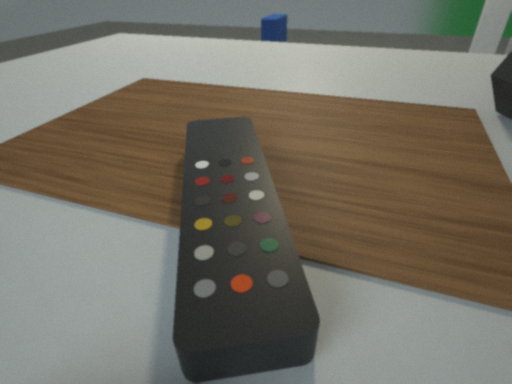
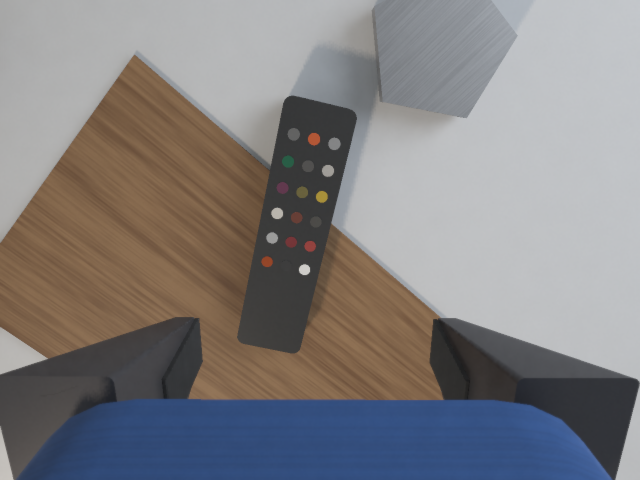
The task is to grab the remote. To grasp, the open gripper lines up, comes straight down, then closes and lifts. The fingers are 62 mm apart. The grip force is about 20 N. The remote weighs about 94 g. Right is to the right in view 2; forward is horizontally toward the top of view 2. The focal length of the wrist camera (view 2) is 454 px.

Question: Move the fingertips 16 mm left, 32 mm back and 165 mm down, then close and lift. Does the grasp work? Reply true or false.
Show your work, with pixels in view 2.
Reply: Open fingertips: [243, 252] and [341, 252]
Their height above the table: 11 mm
Way in: clear.
The fingers overlap it by 6 mm from their tips.
Width at the pads: 46 mm
Once gripped, the pads press on it about 10° from head-on.
Weight: about 94 g
Center of mass: [293, 232], 14 mm horizontally from the middle of where it's gripped
The pads can hold that.
Answer: true

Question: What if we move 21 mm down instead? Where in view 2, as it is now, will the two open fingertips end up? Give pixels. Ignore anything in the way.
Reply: [217, 305] and [415, 306]

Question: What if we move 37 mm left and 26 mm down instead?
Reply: [108, 299] and [299, 300]

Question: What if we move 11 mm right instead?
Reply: [241, 339] and [471, 340]

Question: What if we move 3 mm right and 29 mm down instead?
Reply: [232, 295] and [420, 296]
